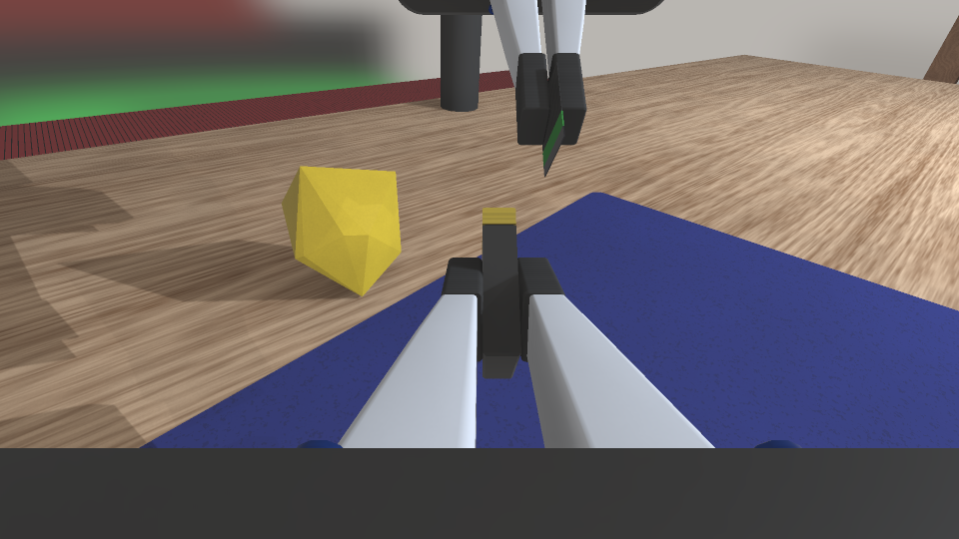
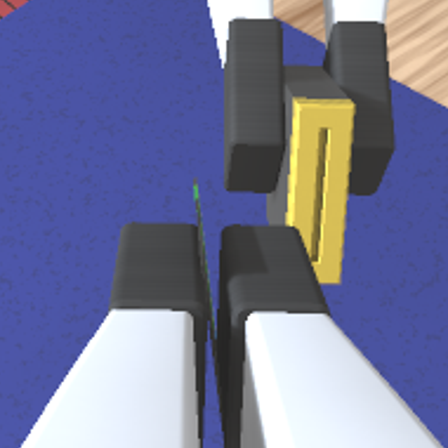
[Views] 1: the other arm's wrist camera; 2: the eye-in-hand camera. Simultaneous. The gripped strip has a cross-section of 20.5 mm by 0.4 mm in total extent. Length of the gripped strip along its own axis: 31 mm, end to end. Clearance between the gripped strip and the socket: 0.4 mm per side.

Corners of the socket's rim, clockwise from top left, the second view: [321, 129], [328, 129], [318, 262], [311, 262]
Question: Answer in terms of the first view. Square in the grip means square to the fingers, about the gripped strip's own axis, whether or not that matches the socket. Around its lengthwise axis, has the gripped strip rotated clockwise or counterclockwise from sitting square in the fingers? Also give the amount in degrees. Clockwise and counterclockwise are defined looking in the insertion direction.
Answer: Counterclockwise, 9 degrees
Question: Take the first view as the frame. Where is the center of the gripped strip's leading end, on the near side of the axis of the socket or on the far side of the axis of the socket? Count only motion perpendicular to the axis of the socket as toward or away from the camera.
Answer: Far side
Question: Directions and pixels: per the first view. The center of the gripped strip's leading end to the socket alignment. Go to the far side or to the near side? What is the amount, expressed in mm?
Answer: Near side, 3 mm
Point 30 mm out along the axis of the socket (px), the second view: [351, 262]
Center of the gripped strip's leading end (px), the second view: [204, 254]
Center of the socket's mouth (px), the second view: [319, 197]
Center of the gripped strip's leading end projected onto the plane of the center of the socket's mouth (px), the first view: [560, 233]
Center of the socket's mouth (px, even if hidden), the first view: [497, 233]
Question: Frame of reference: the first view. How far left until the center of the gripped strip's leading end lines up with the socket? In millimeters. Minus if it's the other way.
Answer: 18
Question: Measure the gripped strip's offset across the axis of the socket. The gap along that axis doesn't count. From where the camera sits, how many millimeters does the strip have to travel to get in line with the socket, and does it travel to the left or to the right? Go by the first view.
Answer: 18 mm, to the left
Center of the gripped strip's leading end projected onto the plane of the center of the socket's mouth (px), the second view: [199, 195]
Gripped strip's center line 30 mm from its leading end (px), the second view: [213, 348]
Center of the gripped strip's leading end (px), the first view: [554, 158]
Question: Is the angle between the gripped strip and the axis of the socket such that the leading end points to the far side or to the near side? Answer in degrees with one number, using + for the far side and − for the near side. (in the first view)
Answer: 1
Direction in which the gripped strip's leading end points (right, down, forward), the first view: [0.00, 0.91, -0.40]
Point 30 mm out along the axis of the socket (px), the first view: [495, 151]
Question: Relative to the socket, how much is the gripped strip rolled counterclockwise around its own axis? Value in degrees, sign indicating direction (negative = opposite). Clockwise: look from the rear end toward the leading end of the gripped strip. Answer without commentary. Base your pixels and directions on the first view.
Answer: 9
